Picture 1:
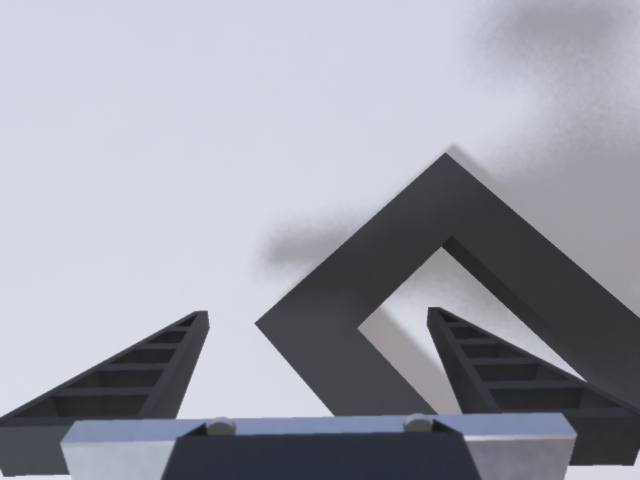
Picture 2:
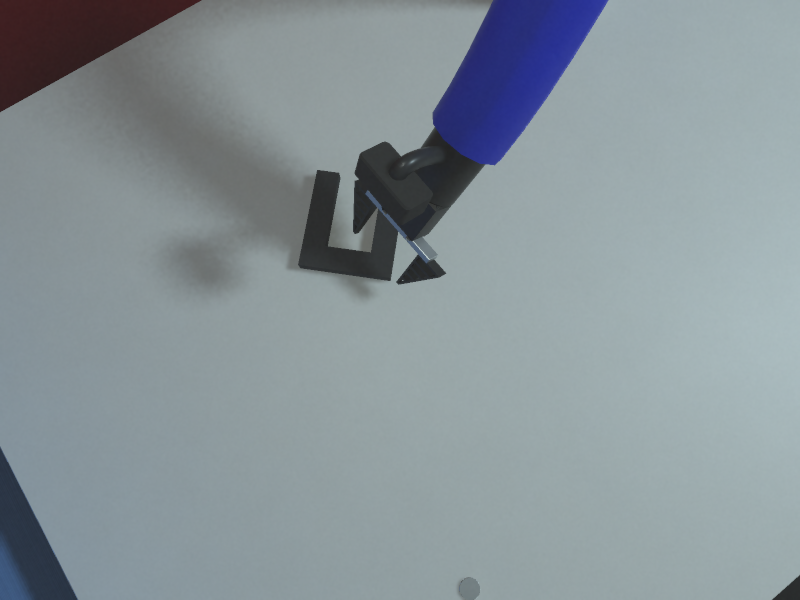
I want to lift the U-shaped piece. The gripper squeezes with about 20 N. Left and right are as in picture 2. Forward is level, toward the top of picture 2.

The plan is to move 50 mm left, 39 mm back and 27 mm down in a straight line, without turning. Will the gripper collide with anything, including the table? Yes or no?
Yes
